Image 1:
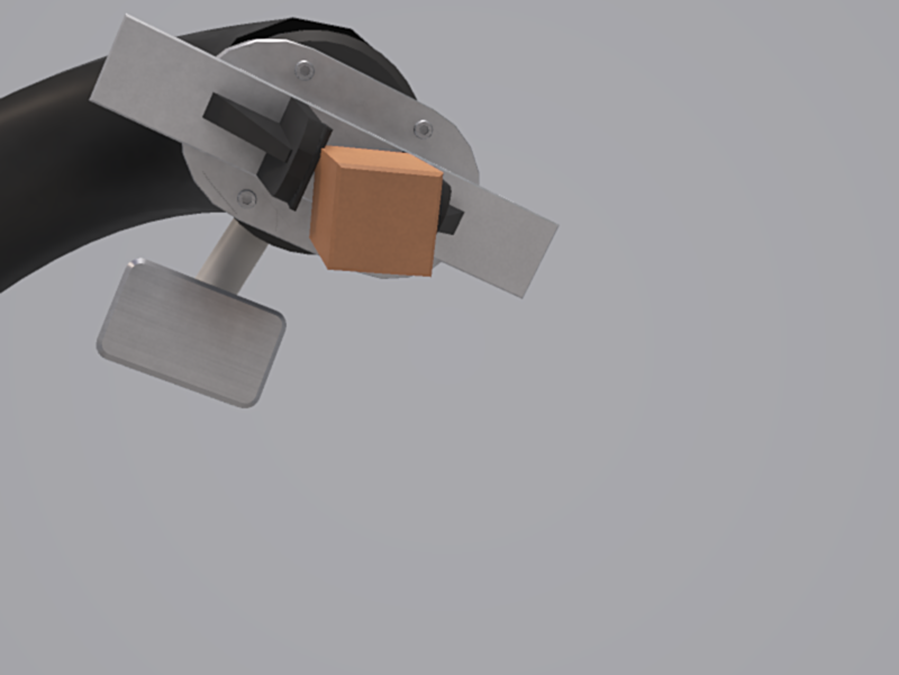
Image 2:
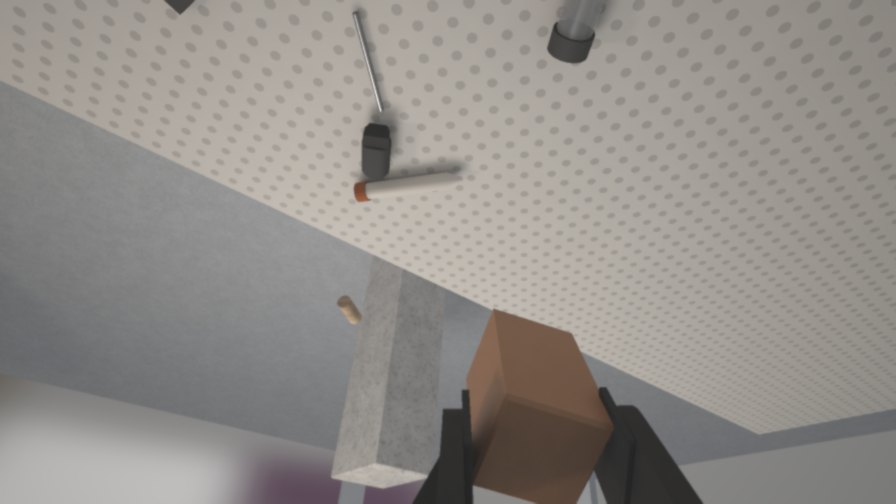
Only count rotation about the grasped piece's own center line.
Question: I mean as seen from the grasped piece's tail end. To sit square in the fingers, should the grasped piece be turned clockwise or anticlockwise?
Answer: anticlockwise
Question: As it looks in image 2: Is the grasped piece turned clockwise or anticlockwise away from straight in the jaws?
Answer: clockwise
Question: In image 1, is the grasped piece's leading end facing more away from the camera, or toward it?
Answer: toward
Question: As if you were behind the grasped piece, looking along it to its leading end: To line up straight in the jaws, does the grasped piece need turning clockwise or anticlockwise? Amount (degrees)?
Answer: 20° anticlockwise
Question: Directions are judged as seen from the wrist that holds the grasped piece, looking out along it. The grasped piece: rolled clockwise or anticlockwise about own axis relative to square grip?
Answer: clockwise
